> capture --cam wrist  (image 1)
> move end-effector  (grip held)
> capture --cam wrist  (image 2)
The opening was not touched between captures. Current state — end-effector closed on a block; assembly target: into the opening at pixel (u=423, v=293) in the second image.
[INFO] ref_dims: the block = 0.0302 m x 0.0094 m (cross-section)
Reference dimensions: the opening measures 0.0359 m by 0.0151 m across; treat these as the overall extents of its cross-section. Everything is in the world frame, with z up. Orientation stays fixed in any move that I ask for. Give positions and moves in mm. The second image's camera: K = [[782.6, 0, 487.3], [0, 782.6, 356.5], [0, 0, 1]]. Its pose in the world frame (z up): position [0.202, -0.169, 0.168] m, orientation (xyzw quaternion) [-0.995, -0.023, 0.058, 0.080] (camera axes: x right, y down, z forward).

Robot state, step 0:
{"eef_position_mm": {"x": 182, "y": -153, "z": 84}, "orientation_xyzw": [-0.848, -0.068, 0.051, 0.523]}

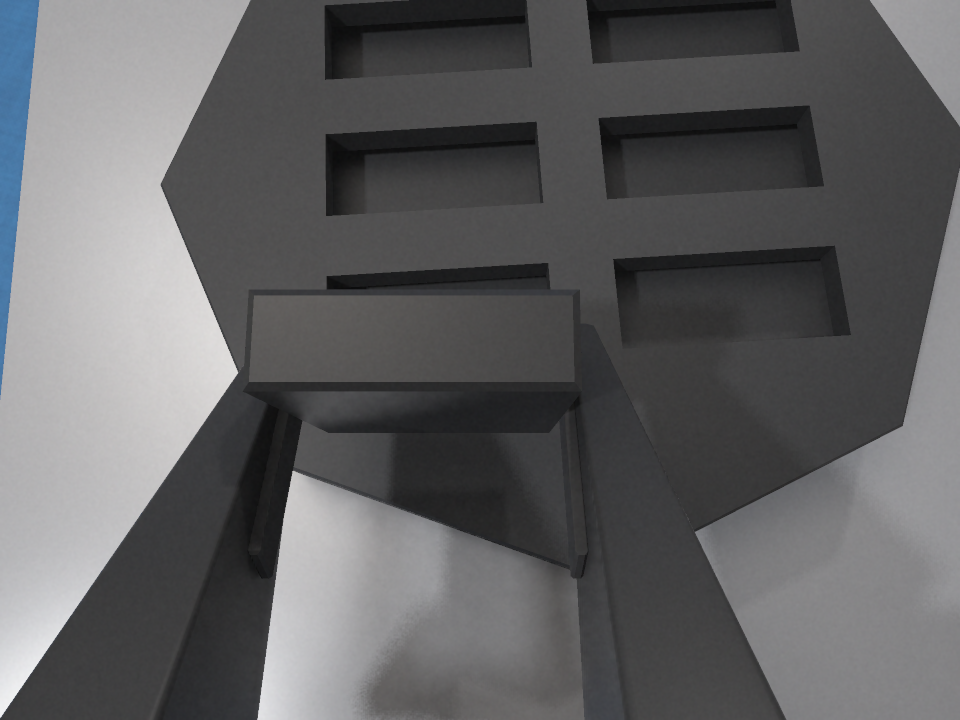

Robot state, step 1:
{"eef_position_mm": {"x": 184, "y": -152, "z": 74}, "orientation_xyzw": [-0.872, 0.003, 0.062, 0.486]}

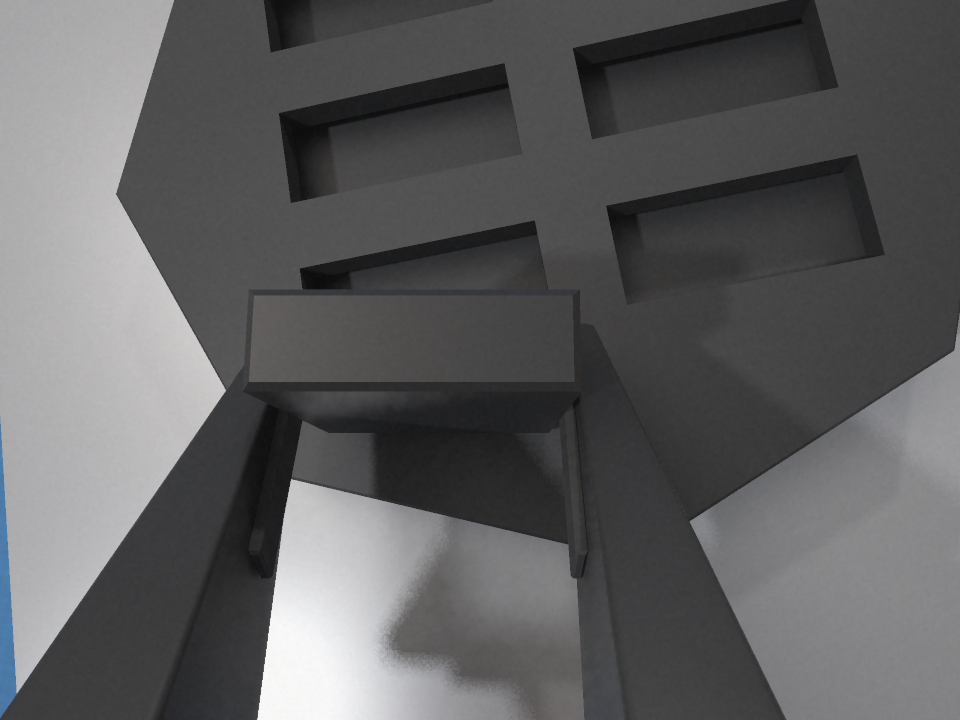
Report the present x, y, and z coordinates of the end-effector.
{"x": 184, "y": -152, "z": 74}
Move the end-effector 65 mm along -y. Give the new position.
{"x": 184, "y": -217, "z": 74}
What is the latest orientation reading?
[-0.872, 0.003, 0.062, 0.486]
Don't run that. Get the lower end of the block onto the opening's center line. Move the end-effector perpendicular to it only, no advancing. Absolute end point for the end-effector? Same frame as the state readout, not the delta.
{"x": 180, "y": -136, "z": 74}
